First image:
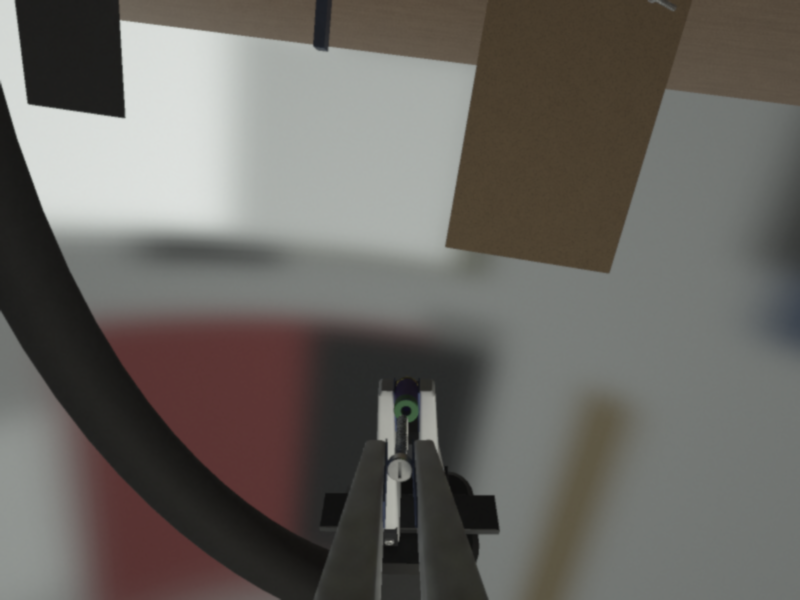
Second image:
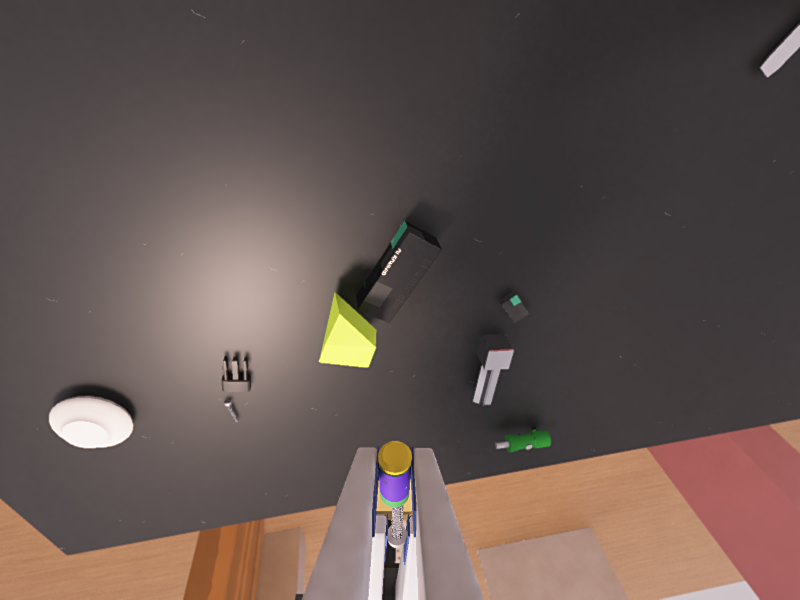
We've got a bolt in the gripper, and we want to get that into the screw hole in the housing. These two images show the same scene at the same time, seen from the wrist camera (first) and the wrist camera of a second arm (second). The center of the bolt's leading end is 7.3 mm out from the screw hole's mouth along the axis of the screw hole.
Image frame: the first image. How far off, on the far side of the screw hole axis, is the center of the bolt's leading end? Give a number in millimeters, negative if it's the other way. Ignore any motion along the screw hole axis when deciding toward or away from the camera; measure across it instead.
0
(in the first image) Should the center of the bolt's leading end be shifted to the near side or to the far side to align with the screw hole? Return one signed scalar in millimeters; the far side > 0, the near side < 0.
0
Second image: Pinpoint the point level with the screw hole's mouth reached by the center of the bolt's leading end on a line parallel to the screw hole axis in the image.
(398, 492)
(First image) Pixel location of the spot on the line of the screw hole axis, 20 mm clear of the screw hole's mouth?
(404, 438)
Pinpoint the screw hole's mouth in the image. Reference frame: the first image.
(406, 411)
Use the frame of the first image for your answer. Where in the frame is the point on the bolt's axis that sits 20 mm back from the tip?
(400, 449)
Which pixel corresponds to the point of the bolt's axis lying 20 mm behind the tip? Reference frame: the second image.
(397, 525)
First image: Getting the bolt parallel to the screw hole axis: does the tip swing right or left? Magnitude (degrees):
0 degrees
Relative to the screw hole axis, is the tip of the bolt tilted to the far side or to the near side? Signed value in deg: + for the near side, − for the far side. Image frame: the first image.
0
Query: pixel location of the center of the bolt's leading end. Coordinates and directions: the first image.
(402, 419)
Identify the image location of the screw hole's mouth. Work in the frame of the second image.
(394, 492)
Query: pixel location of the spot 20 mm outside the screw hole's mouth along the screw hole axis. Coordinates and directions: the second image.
(394, 518)
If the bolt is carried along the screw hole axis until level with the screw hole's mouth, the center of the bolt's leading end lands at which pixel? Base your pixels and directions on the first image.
(403, 410)
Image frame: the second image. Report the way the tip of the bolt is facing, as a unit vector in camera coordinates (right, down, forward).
[0.01, -0.75, -0.66]
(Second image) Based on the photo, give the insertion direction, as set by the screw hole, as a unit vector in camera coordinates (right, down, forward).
[0.01, -0.75, -0.66]
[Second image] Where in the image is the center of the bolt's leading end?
(397, 502)
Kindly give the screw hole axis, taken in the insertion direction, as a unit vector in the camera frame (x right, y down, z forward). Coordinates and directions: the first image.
[0.03, -0.18, 0.98]
